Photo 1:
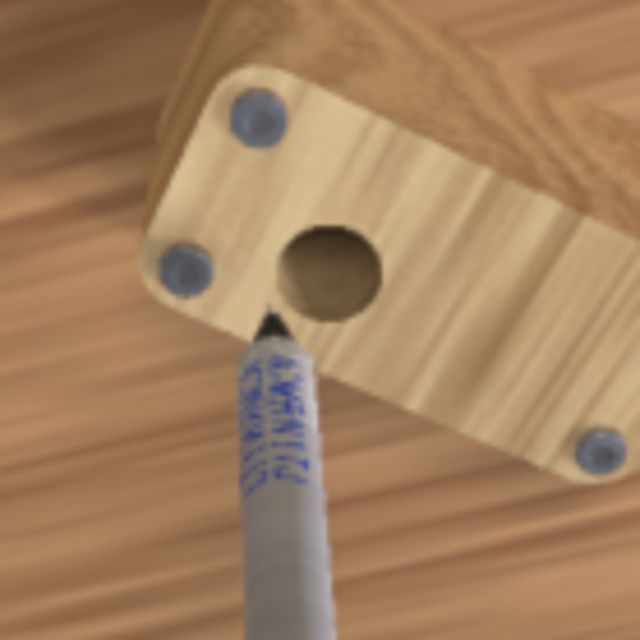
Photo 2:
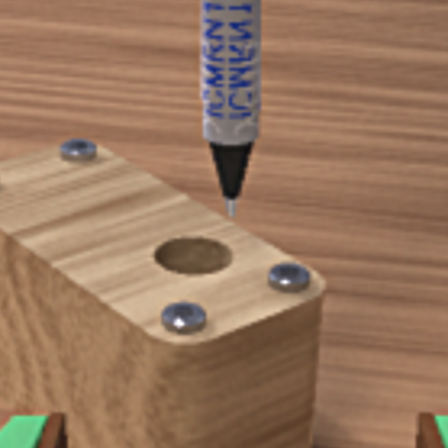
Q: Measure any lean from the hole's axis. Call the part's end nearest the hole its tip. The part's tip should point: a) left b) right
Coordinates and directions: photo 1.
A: b
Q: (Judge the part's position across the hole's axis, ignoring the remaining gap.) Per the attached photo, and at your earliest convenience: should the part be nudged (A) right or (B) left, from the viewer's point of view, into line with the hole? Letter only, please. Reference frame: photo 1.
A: A
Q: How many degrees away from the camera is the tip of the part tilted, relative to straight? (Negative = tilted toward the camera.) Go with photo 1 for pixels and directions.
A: -2°
